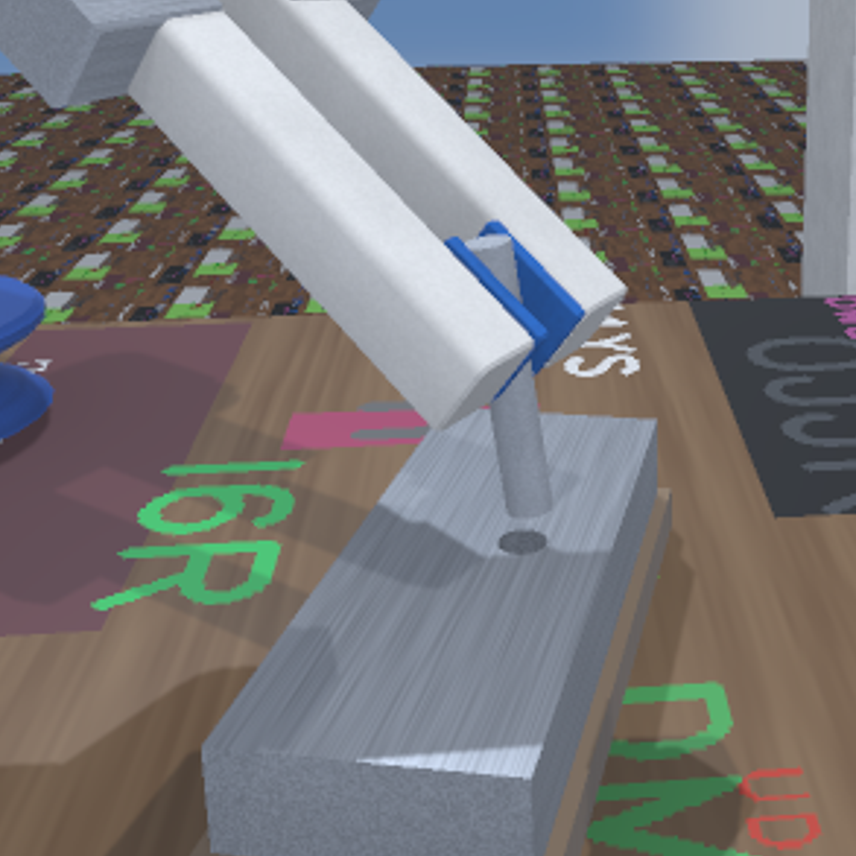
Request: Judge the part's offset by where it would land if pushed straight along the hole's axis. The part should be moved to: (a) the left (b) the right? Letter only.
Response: a
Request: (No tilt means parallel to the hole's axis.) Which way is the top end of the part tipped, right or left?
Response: It's tipped left.
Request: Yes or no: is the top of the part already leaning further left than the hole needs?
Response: yes
